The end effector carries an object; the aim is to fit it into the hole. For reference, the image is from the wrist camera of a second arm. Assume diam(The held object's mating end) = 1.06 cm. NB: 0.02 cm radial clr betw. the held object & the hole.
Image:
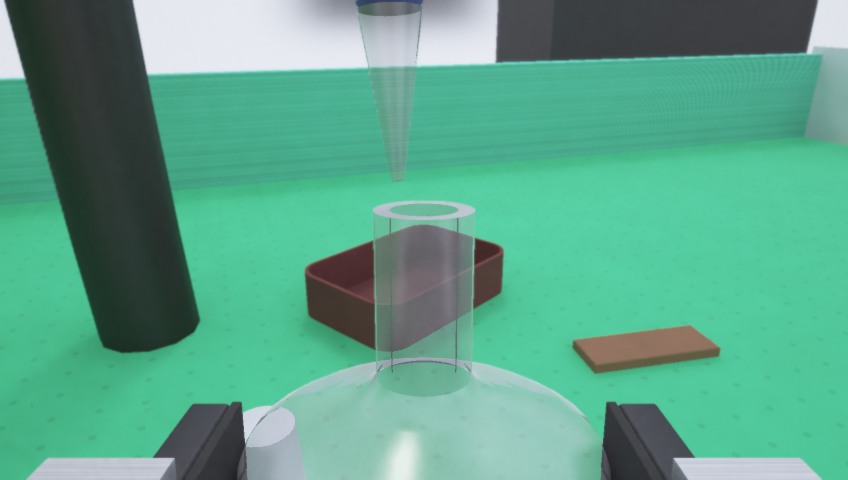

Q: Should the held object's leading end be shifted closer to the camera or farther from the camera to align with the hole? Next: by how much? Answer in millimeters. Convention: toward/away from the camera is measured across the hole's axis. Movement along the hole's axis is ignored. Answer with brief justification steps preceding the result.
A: Leading end at [398, 181], hole at [424, 209]
Gap along the axis ≈ 3.8 mm
Pushed straight in, it lands at [398, 203]
Its miss has a component of 6.6 px farther from the camera
Scale that way ≈ 1.1 px/mm
Offset = 6.6 / 1.1 = 6.0 mm
Answer: 6.0 mm closer

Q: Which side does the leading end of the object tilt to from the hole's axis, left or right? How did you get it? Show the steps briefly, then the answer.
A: Leading end at [398, 181]
20 mm back along its center line: [392, 57]
If it were straight, that would be at [396, 56]
The difference has a component of 4.9 px left
At about 6.2 px/mm, that's 4.9 / 6.2 = 0.8 mm
Its rear end leans asin(0.8 / 20) = 2° that way, so its leading end points right
Answer: right

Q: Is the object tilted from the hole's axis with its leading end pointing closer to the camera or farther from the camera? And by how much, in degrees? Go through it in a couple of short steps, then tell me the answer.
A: If it were straight, the object would be seen about 82° from end-on
It's seen about 86° from end-on
Its rear end leans 86 - 82 = 4° farther from the camera, so its leading end points closer to the camera
Answer: 4 deg closer

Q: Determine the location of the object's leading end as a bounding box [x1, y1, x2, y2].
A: [391, 180, 404, 181]

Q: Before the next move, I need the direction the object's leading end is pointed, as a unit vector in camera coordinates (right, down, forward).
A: [0.04, 0.99, 0.16]

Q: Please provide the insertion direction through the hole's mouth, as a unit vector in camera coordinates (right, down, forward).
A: [0.00, 0.97, 0.23]
